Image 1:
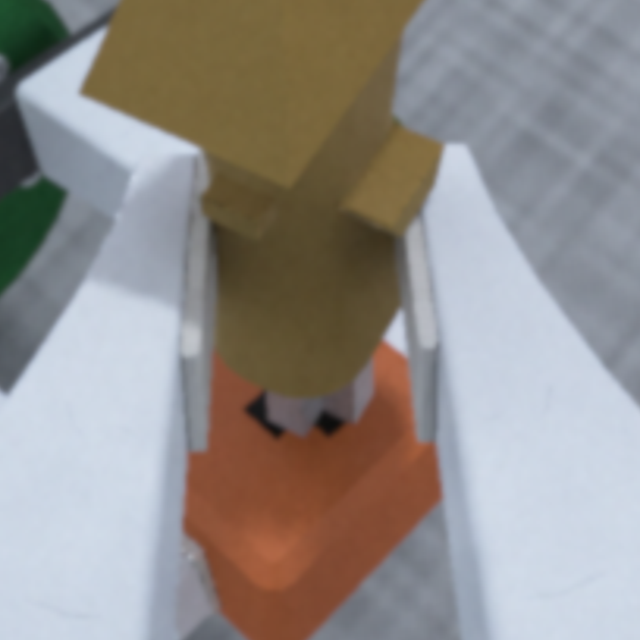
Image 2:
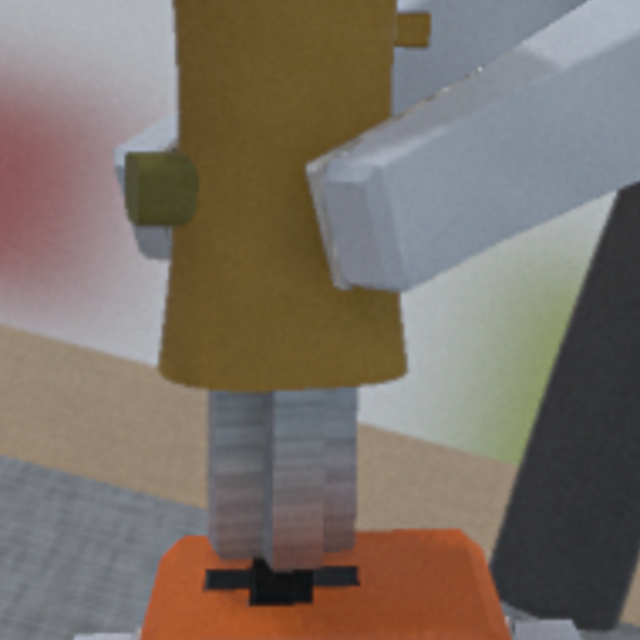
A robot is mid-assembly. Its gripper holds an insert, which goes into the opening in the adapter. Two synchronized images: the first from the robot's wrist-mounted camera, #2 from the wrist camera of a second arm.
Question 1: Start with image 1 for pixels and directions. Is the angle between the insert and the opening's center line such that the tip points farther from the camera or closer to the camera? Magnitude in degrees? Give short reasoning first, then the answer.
Tip at (315, 386)
50 mm back along its center line: (296, 88)
If it were straight, that would be at (308, 74)
The difference has a component of 13.2 px closer to the camera
At about 8.29 px/mm, that's 13.2 / 8.29 = 1.6 mm
Its tail end leans asin(1.6 / 50) = 2° that way, so its tip points farther from the camera
So: 2° farther
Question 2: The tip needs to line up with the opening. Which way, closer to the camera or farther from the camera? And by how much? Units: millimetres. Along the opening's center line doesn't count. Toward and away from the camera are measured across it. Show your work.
Image 1: tip at (315, 386), opening at (302, 385)
Image 2: tip at (281, 548), opening at (281, 577)
Let g be the gap along the axis, d the offset away from image 1's camera, and s the offset to the right in image 1
s ≈ 1.4 mm
In image 1 it looks -0.2 mm out along the axis: 0.53 g + 0.85 d - 0.01 s = -0.2
In image 2 it looks 2.6 mm out along the axis: 0.94 g - 0.24 d + 0.24 s = 2.6
Solving: g = 2.0 mm, d = -1.5 mm
So: 1.5 mm farther
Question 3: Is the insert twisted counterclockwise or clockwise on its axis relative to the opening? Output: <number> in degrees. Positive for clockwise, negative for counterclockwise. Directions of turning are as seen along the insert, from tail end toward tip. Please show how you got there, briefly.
Across its tip, its midline runs from (269, 363) to (362, 409)
Matched to the opening, that would run from (277, 354) to (354, 419)
So it's rolled about 14° counterclockwise
So: -14
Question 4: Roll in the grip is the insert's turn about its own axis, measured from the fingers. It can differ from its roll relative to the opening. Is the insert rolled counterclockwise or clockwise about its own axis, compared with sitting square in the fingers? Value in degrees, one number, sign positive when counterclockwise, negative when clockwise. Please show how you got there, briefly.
Across its tip, its midline runs from (269, 363) to (362, 409)
Square in the fingers, that would run from (261, 388) to (368, 383)
So it's rolled about 32° clockwise
So: -32
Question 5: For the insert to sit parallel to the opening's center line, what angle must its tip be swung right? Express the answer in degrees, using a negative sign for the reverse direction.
-1
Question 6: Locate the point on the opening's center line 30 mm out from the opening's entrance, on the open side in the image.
(297, 218)
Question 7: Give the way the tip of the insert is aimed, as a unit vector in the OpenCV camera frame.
[0.01, 0.72, 0.69]
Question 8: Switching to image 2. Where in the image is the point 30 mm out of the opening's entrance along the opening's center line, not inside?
(270, 238)
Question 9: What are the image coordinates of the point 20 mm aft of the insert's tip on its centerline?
(282, 326)
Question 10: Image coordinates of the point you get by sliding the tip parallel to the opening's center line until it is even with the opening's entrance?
(282, 570)
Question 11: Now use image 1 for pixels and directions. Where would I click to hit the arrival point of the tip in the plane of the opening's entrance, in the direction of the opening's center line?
(315, 396)
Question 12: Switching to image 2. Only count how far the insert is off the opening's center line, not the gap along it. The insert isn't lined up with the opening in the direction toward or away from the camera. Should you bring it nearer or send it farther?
Nearer
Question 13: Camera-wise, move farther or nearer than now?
Nearer
